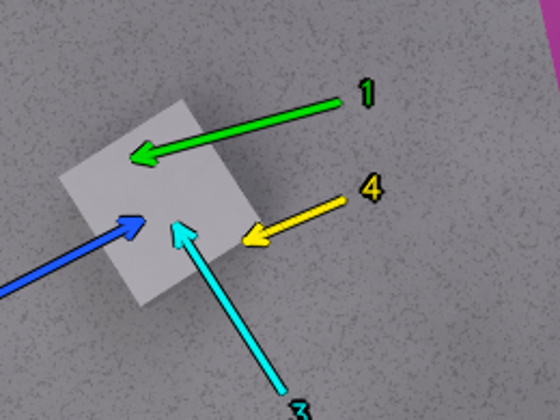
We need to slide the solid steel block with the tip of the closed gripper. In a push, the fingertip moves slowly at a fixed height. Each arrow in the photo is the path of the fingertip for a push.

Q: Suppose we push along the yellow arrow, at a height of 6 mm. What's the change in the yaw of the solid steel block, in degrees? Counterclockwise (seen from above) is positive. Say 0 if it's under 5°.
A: -20
